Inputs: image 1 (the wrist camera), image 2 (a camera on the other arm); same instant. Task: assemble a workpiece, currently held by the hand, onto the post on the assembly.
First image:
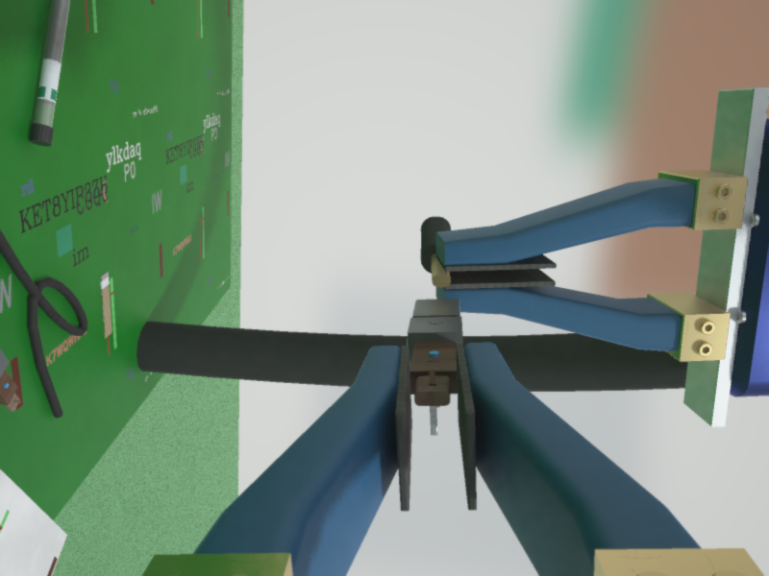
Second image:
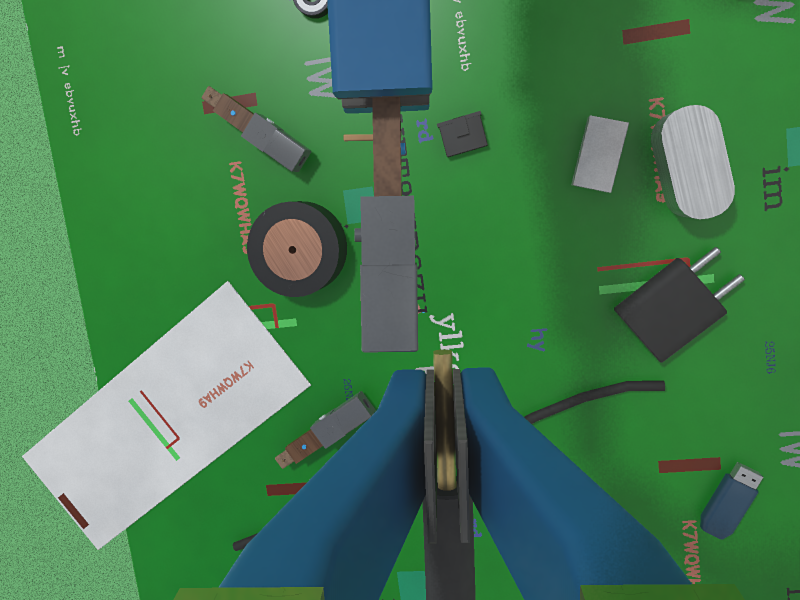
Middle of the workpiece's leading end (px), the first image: (438, 317)
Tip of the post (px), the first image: (441, 280)
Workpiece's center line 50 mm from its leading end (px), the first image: (434, 372)
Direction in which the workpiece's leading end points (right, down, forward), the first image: [0.10, -0.24, 0.97]
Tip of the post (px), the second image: (442, 352)
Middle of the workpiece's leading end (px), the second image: (390, 347)
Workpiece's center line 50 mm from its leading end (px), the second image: (387, 132)
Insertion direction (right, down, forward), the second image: [0.04, 0.99, 0.12]
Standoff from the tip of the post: 1 mm
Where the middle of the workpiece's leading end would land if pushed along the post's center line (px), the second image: (391, 352)
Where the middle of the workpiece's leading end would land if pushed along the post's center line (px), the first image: (438, 316)
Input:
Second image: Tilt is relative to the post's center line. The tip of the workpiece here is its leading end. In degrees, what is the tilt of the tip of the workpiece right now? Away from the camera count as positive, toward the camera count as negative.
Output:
-2°
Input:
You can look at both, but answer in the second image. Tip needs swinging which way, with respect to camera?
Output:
Away from the camera.
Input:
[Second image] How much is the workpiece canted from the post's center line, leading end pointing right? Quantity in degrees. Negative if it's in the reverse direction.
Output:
-1
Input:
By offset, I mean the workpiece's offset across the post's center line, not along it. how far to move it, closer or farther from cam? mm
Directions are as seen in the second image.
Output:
closer, 1 mm
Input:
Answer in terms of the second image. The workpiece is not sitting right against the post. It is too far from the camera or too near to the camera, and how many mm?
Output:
Too far from the camera, by 1 mm.
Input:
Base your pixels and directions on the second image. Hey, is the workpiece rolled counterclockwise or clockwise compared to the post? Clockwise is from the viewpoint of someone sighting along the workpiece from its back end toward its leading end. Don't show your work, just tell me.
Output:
Counterclockwise
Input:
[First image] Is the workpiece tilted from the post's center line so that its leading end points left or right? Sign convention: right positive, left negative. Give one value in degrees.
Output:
+2
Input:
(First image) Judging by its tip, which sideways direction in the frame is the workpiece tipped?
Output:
Right
